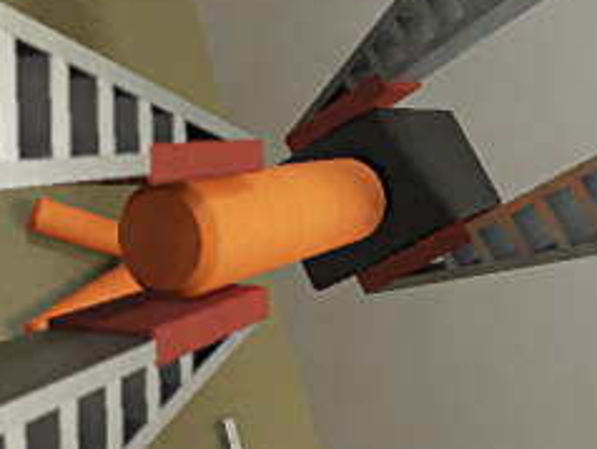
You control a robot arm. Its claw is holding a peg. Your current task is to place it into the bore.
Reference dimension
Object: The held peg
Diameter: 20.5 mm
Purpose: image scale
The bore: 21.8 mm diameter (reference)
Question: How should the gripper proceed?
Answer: Shift the peg 1.2 mm toward the top of the picture and 6.0 mm away from the viewer. Then push it straight in.

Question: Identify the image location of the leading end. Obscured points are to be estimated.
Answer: (348,199)

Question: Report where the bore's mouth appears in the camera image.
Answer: (350,194)

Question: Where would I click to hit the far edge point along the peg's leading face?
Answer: (318,205)

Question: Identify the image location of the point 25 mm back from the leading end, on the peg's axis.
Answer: (306,208)

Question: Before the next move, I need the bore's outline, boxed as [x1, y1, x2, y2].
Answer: [313, 154, 388, 234]

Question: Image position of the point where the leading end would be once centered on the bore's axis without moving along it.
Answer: (325,199)

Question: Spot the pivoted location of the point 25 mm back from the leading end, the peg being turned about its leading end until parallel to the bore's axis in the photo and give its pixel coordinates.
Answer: (306,208)

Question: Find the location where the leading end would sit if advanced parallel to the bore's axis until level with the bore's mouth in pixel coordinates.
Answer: (371,194)
